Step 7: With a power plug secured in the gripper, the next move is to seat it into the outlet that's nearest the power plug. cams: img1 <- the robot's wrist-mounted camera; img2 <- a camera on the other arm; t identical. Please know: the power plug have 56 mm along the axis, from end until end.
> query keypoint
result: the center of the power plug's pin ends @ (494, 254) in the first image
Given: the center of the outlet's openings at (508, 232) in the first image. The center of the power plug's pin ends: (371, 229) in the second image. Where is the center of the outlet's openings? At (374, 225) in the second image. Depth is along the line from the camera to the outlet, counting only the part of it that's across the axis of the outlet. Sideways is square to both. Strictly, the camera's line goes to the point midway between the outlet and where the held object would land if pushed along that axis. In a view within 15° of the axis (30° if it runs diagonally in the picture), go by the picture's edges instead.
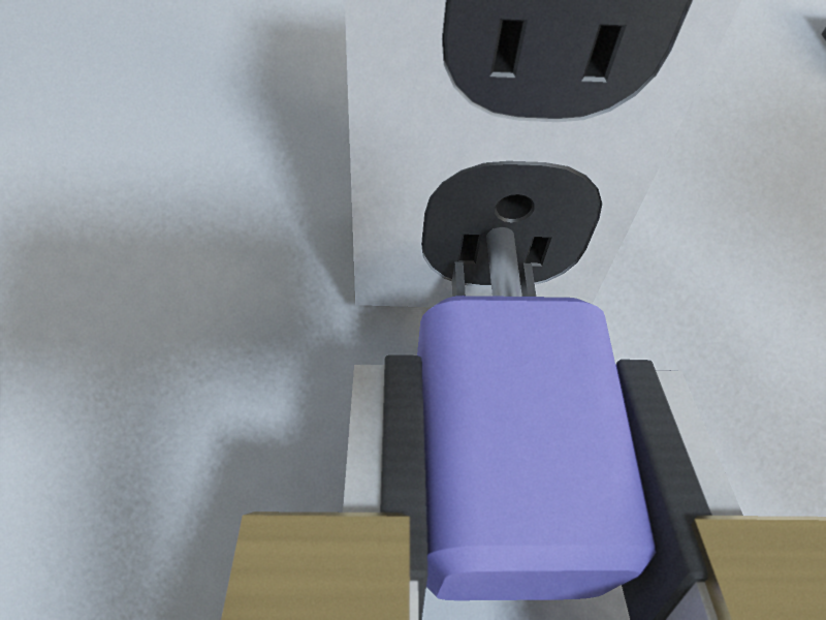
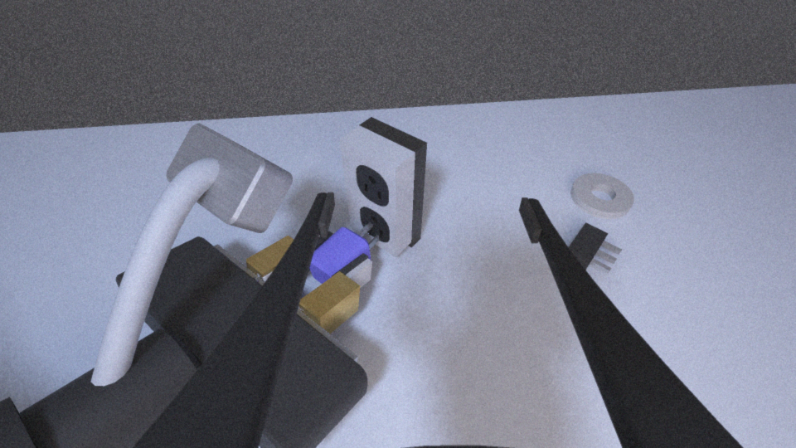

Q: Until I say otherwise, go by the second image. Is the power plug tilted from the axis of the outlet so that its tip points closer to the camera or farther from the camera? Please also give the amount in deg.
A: 1.6° closer
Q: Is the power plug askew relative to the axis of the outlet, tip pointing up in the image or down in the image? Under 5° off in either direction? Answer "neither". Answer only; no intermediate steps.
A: neither
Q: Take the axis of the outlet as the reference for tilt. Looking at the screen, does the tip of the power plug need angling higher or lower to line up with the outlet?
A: Lower
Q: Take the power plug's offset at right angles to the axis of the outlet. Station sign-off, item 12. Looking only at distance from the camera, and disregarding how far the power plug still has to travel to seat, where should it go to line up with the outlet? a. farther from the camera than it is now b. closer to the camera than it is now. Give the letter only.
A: b
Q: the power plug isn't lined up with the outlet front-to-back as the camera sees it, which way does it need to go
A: forward, toward the camera
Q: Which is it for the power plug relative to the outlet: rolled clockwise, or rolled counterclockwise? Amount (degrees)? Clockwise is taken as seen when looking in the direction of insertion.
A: 0.7° counterclockwise
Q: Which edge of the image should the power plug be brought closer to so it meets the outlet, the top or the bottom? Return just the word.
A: top
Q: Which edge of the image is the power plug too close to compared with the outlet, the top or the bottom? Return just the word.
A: bottom
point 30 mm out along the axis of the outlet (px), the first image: (526, 382)
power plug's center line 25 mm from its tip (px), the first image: (508, 379)
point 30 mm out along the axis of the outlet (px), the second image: (347, 248)
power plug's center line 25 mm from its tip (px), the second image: (350, 249)
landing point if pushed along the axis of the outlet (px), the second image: (373, 228)
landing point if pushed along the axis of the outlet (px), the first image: (494, 248)
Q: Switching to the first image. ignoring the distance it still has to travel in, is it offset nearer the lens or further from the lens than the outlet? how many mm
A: further from the lens, 4.0 mm
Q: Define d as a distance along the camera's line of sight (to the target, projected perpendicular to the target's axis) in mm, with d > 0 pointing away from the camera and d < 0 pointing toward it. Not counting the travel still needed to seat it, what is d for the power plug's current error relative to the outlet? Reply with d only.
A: 4.0
